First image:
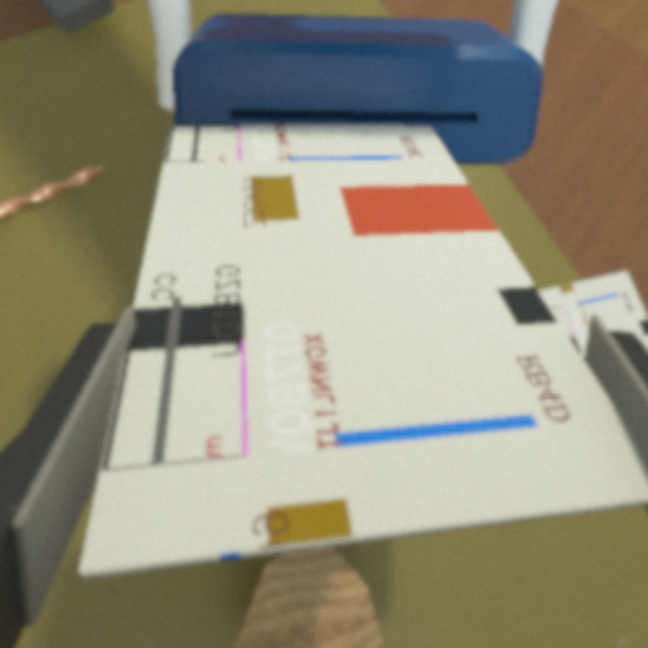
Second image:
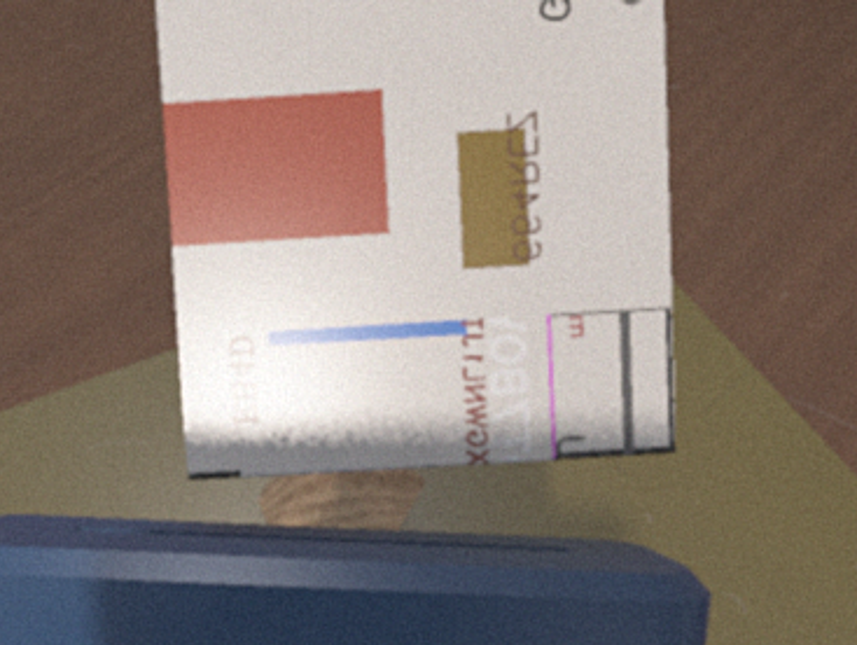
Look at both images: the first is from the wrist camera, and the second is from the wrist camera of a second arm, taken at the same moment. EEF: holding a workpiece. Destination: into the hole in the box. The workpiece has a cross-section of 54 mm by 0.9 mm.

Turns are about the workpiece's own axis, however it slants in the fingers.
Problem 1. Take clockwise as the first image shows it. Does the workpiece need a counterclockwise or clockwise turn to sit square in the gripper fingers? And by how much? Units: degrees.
counterclockwise, 2 degrees
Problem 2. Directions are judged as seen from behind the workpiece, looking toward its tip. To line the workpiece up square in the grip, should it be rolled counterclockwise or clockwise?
counterclockwise
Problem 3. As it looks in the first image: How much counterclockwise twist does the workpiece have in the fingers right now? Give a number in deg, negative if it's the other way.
-2
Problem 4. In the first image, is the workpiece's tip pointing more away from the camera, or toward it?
away
